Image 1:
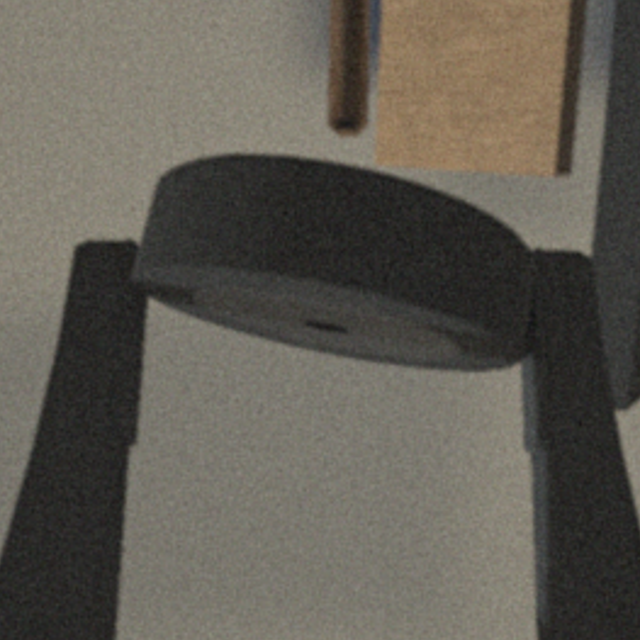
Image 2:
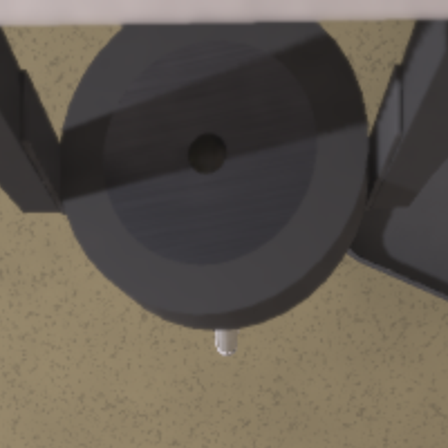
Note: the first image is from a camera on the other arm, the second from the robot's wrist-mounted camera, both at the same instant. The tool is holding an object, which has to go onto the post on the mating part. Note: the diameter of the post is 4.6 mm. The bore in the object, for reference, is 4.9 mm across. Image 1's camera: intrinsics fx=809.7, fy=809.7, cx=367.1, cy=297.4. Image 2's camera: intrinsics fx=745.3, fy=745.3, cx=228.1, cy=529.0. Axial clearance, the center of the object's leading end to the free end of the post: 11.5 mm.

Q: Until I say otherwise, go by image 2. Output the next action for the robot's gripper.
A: Tilt the object's back end 11° to the right and 5° toward the bottom of the picture, pivoting on its leading end. Move the object 3.6 mm toward the bottom of the picture. Then slide it straight on.
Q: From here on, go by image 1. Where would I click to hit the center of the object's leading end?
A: (346,231)
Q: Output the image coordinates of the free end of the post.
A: (347,133)
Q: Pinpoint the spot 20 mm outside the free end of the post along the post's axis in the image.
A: (345,315)
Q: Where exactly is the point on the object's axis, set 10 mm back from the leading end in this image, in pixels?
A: (326,324)
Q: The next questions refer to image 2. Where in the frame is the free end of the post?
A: (224,236)
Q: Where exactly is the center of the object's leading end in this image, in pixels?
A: (223,187)
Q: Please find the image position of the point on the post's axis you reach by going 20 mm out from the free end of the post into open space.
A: (223,197)
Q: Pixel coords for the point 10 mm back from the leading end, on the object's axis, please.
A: (207,154)
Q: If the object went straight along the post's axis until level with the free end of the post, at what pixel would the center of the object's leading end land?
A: (224,211)
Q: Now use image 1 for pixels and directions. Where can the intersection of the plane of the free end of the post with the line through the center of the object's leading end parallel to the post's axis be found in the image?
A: (348,123)
